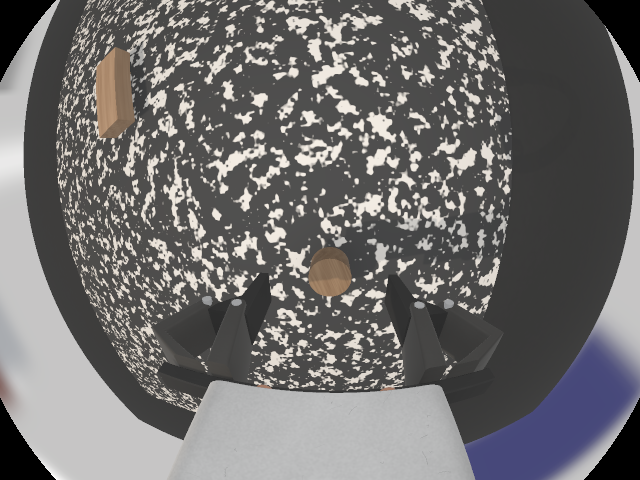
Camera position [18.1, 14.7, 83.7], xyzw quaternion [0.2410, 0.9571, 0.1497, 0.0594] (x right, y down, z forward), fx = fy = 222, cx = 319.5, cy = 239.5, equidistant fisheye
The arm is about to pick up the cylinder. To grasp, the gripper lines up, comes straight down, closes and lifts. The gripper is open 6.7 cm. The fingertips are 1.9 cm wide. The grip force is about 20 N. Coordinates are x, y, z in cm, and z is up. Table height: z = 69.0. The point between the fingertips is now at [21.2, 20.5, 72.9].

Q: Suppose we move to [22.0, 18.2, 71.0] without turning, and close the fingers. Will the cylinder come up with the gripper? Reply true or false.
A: false

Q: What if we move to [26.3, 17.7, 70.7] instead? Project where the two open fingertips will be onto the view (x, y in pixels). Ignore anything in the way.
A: [203, 267] and [291, 272]

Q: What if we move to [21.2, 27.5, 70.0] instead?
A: [327, 335] and [406, 332]

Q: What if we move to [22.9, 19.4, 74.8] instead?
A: [224, 301] and [354, 307]

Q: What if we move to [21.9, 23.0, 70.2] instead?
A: [291, 299] and [382, 299]
